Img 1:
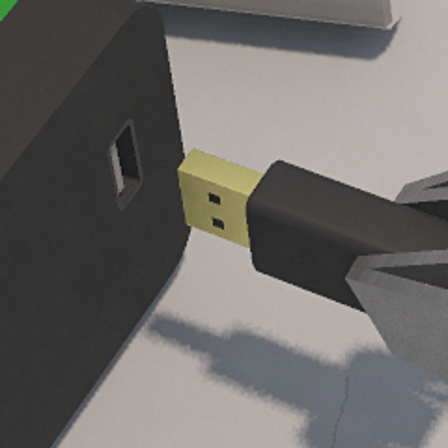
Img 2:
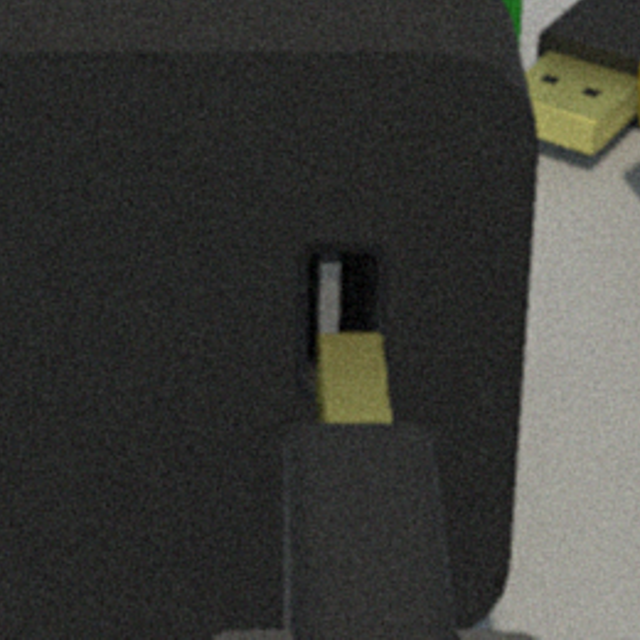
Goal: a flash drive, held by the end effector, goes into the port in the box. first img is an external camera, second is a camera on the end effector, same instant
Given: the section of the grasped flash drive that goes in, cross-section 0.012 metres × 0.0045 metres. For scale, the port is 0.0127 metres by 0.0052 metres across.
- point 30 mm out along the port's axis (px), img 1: (314, 236)

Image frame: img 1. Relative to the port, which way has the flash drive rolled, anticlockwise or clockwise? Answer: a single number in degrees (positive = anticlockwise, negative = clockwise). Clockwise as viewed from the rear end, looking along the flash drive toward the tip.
0.0
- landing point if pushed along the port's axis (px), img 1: (124, 162)
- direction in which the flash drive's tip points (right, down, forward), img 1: [-0.89, -0.34, 0.32]
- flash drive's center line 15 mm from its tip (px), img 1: (283, 221)

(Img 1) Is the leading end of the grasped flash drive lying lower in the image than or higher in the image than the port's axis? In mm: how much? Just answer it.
0.4 mm higher
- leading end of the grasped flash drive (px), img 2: (347, 400)
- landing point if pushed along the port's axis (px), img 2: (341, 315)
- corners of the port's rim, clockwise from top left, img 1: (129, 122), (140, 181), (121, 207), (109, 148)
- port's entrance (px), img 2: (341, 323)
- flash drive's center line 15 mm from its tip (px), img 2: (358, 543)
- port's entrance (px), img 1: (125, 165)
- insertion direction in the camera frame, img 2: [0.00, -0.44, 0.90]
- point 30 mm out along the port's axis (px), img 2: (362, 602)
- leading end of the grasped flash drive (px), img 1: (188, 186)
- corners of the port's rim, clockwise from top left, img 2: (308, 252), (378, 252), (373, 391), (305, 391)

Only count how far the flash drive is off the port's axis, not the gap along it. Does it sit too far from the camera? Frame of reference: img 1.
No.
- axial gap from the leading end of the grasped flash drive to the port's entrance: 10.4 mm

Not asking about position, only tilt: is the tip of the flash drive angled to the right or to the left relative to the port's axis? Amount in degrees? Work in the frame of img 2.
0.0 deg

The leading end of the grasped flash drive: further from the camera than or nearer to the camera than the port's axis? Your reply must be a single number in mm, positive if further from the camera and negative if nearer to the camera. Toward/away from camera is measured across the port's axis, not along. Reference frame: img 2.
-0.7

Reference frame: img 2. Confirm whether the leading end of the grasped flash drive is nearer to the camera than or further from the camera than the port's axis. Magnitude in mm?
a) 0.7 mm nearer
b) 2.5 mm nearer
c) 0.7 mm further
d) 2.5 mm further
a
